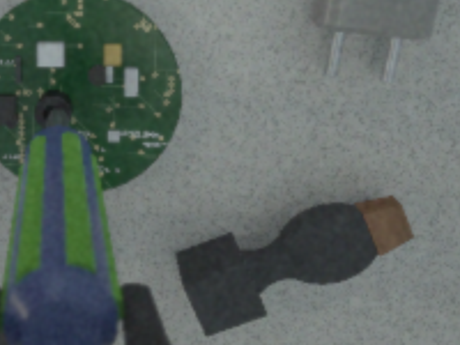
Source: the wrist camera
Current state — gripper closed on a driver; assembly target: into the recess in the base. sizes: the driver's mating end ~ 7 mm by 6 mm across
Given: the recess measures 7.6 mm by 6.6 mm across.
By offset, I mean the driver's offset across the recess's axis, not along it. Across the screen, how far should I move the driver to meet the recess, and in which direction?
2.0 mm to the left
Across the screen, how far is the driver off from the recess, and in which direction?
2.0 mm to the right
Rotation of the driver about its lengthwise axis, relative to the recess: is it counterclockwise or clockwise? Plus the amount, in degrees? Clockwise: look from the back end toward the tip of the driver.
Unclear from this view: probably between 24 deg clockwise and 4 deg counterclockwise. I'd look again from closer, or from another side.
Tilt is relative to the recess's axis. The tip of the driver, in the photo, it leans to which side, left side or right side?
left
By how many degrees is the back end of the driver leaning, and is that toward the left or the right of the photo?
5°, toward the right.
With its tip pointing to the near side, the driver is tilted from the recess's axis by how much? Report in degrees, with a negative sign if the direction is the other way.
-2
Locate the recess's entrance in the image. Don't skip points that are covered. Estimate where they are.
(52, 114)
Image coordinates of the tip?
(57, 117)
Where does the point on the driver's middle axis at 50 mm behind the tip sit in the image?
(58, 175)
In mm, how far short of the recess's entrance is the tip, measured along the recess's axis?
Can't tell exactly at this size: about 0 to 20 mm. A closer look would help.
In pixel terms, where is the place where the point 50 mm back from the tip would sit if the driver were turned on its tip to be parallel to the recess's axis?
(42, 176)
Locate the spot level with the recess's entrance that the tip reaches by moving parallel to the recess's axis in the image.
(58, 114)
